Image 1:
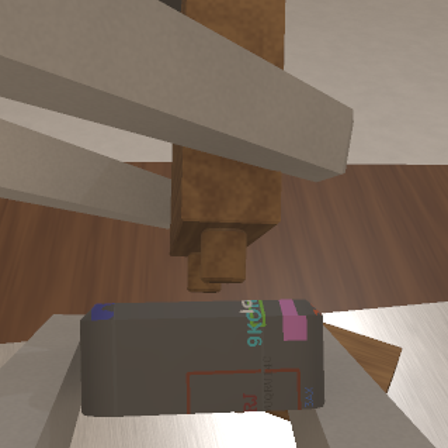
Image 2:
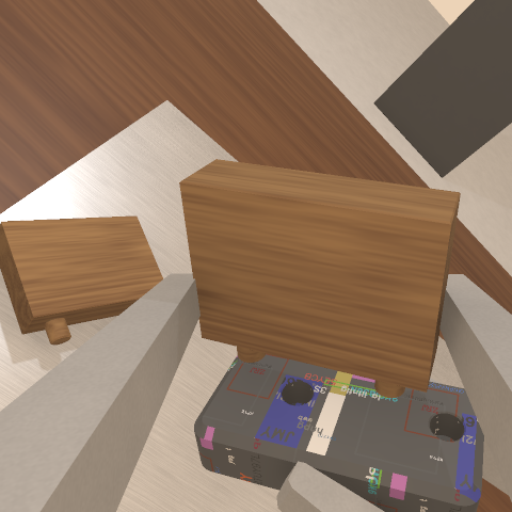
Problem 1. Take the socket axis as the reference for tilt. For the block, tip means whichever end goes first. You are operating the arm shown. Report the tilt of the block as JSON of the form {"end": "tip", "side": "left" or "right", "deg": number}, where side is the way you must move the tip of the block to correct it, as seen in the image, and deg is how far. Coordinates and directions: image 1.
{"end": "tip", "side": "right", "deg": 2.7}
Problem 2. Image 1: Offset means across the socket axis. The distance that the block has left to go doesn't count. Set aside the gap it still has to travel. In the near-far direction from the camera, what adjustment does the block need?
Move it nearer the camera.
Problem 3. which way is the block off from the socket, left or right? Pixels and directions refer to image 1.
right
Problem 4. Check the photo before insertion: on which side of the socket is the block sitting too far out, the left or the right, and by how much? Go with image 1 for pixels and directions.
The right, 3.7 mm
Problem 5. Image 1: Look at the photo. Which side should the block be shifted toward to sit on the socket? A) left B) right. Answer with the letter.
A
